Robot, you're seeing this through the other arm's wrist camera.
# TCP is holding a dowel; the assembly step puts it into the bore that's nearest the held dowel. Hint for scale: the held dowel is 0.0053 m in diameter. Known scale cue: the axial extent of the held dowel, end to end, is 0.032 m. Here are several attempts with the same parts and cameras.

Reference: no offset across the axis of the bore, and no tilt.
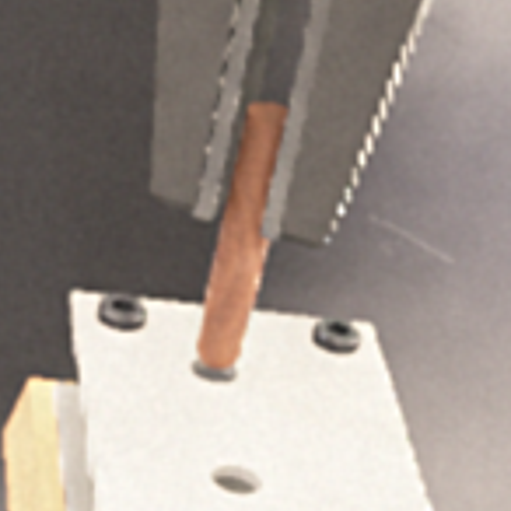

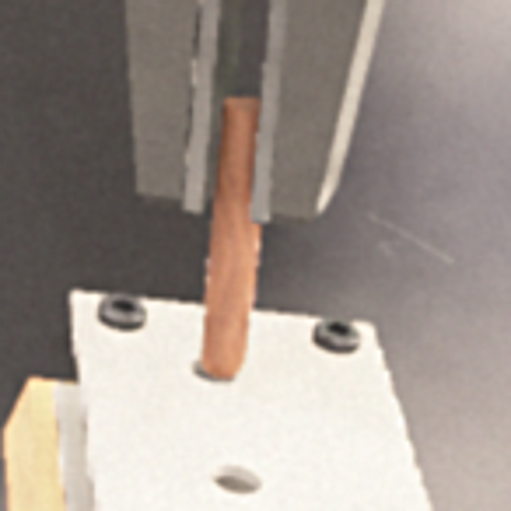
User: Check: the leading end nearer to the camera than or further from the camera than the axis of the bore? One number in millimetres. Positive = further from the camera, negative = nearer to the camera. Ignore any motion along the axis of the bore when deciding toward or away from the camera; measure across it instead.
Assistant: -1.4
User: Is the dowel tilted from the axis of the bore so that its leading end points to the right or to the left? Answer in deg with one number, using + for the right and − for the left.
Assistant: 7
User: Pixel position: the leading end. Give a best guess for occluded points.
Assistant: (221, 377)
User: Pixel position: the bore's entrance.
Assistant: (214, 370)
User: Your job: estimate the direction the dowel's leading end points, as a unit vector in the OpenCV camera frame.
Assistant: [-0.08, 0.91, 0.41]

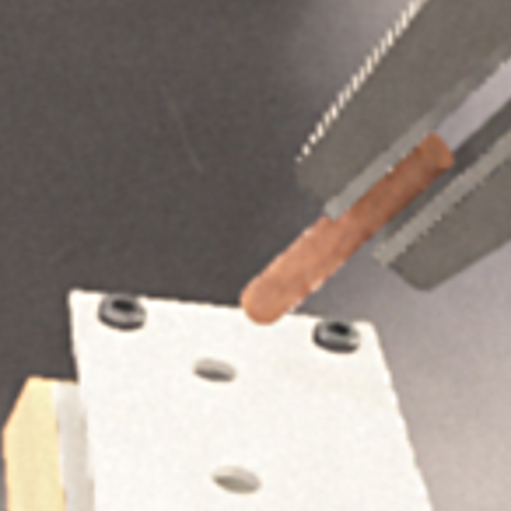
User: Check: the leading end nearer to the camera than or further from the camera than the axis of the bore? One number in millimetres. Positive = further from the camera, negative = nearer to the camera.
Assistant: 4.7
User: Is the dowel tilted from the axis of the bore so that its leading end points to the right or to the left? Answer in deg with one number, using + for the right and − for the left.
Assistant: -28
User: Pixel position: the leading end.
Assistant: (250, 315)
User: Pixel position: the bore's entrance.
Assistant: (214, 370)
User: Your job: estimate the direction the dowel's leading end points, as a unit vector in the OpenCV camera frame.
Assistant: [-0.58, 0.52, 0.63]
